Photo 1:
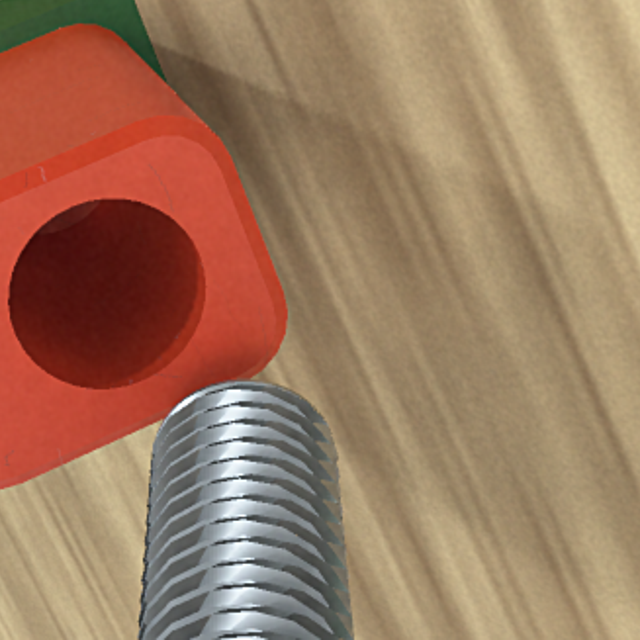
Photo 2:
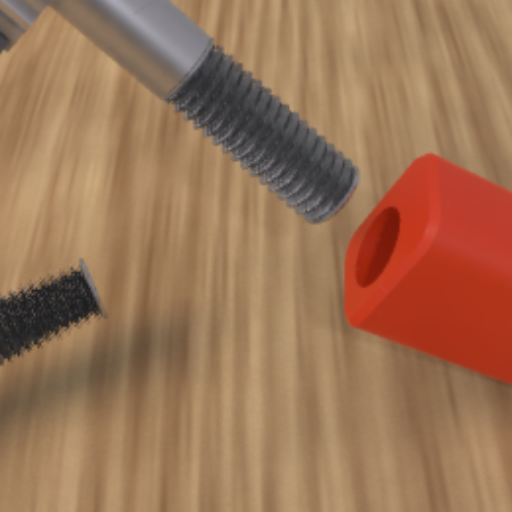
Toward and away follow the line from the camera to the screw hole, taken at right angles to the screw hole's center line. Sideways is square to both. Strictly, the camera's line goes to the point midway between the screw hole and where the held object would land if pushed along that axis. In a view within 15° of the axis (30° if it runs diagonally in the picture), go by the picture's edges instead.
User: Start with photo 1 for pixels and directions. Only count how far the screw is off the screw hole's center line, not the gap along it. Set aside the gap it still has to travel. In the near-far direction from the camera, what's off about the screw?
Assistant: It's too far from the camera.

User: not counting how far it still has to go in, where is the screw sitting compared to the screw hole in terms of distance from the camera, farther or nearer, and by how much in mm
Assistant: farther, 20 mm

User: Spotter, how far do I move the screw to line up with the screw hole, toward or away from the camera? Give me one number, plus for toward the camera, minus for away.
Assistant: +20 mm

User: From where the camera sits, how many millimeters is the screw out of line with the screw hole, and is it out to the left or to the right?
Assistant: 4 mm, to the right

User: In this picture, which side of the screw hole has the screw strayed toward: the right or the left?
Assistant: It has strayed toward the right.

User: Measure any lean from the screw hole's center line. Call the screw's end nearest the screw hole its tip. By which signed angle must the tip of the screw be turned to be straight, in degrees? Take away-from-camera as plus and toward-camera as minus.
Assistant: +4°

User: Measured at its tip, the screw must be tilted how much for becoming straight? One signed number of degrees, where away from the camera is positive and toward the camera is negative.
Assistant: +4°

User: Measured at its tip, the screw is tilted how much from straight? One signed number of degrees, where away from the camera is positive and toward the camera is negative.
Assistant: -4°

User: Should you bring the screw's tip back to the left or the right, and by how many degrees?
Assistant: The left, 16°
